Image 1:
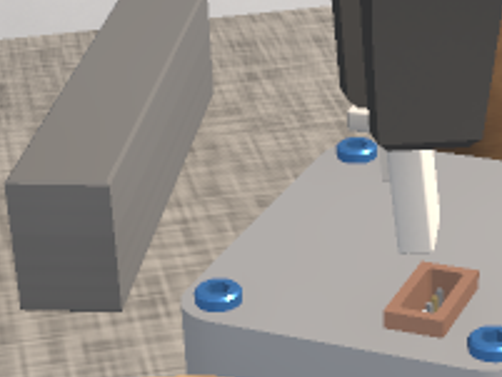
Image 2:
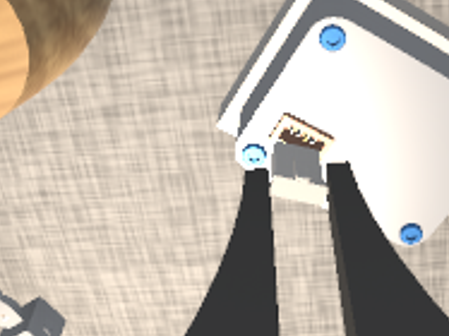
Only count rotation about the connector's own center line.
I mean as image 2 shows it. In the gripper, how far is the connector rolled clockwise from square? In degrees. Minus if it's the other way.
19
